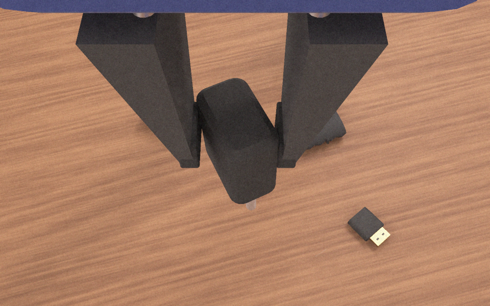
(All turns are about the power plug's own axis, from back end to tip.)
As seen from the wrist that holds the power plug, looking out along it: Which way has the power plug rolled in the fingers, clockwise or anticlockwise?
Anticlockwise
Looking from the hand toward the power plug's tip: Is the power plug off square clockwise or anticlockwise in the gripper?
Anticlockwise
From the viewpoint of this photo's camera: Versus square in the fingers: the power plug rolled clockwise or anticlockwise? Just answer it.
Anticlockwise
